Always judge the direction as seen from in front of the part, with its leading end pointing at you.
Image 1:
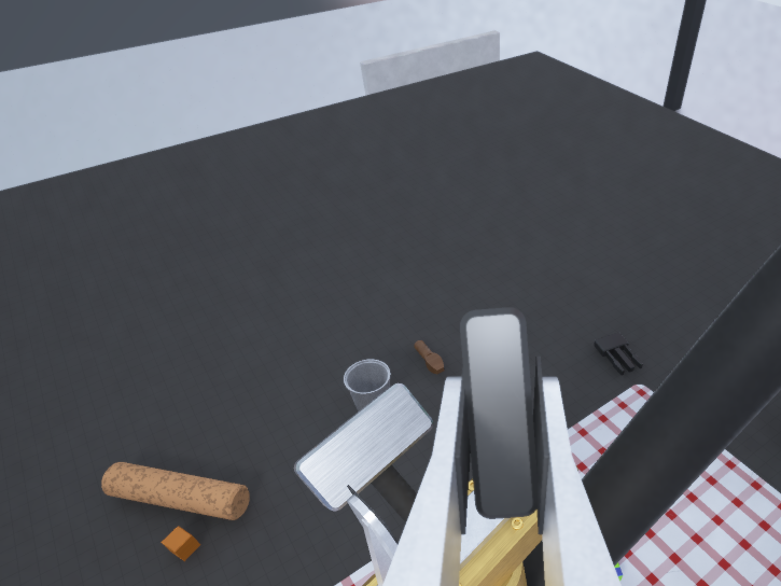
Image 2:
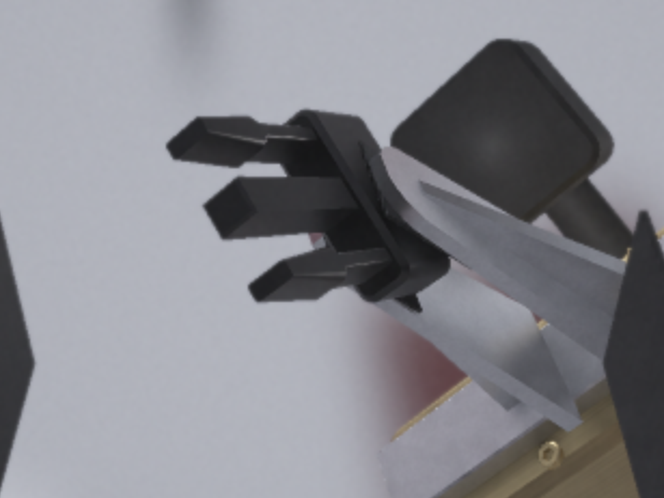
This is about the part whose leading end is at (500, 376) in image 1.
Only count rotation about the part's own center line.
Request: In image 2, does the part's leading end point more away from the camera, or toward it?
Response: Toward
